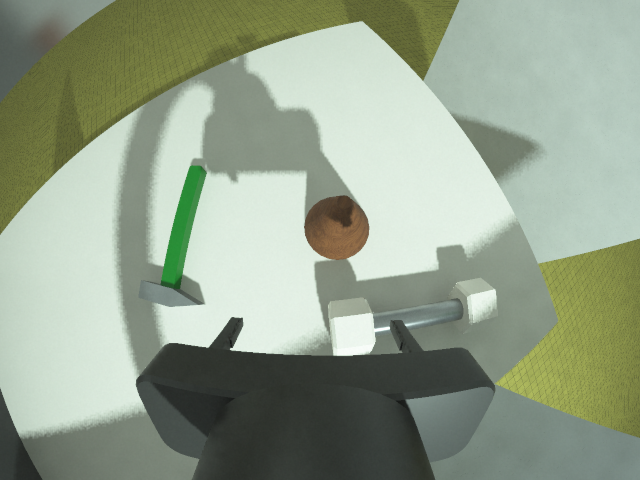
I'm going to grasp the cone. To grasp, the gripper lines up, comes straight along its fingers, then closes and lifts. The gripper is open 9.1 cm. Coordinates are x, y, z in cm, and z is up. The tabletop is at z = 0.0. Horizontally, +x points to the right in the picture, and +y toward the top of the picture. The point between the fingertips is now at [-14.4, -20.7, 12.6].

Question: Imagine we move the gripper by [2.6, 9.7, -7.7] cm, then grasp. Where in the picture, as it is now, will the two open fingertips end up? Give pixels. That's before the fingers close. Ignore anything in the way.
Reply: [296, 209] and [390, 212]

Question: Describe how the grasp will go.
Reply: It's held firmly, and lifts cleanly.
